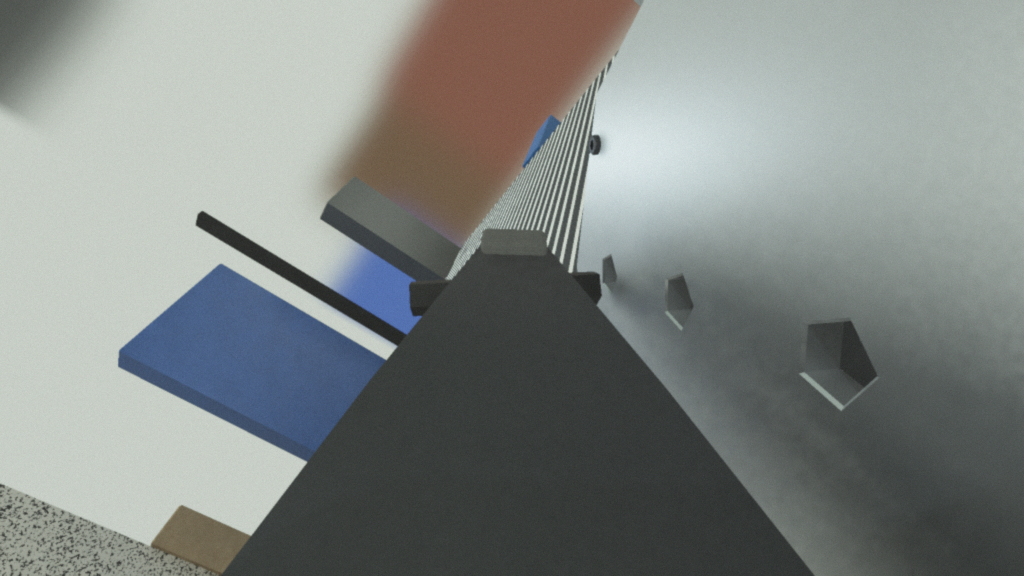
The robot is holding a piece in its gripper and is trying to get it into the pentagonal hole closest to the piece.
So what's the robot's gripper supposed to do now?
Tilt the piece's rear end 3.5 deg to the near side, pivoting on its tip. Roll it 16.9 deg counterclockwise, as seen from its rear end. Move the piece 3 mm toward the top of the picture and 1 mm to the near side. Then guide it straight in.
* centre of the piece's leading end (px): [596, 287]
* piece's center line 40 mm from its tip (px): [425, 297]
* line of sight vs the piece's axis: 74.2 deg
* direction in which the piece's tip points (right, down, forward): [0.99, -0.06, 0.09]
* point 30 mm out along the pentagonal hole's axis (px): [481, 282]
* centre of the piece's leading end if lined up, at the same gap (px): [597, 274]
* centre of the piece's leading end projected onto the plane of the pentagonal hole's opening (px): [607, 286]
